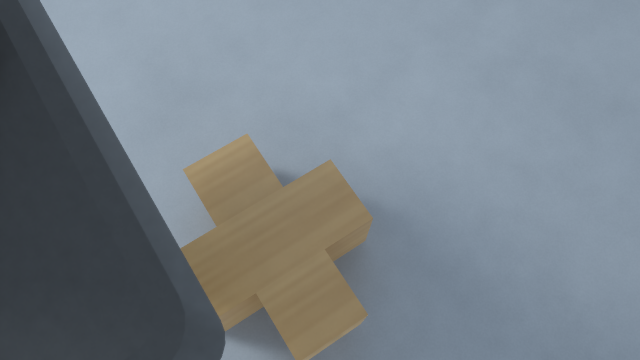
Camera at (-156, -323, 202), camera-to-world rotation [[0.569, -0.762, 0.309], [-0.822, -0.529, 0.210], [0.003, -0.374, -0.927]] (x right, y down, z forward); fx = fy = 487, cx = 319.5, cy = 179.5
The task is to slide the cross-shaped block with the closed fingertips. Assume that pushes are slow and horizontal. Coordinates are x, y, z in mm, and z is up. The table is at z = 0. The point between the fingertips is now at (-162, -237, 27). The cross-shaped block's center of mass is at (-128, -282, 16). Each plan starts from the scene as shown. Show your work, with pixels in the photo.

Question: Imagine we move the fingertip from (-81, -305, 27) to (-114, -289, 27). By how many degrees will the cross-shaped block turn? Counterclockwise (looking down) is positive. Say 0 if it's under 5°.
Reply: Center of mass: (273, 248)
Path: (389, 177) to (308, 221)
The line of the push goes through the center of mass.
That leaves almost no lever to turn it.
Answer: 0

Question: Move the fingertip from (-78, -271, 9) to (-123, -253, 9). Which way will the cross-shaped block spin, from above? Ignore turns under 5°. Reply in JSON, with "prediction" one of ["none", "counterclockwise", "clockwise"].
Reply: Center of mass: (273, 248)
Path: (323, 146) to (224, 204)
Looking along the push, its line passes 29 mm right of the center of mass.
Pushing on the right turns it counterclockwise.
Answer: {"prediction": "counterclockwise"}
